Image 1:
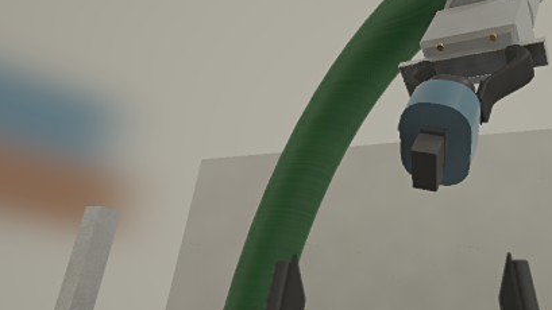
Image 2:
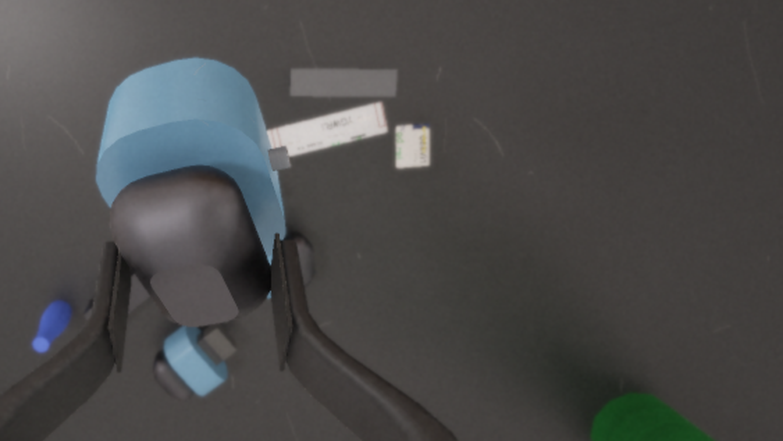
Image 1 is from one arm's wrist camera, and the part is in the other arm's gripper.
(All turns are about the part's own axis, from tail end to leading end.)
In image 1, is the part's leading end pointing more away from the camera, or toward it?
Toward

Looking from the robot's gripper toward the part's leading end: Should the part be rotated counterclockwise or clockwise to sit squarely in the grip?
Clockwise
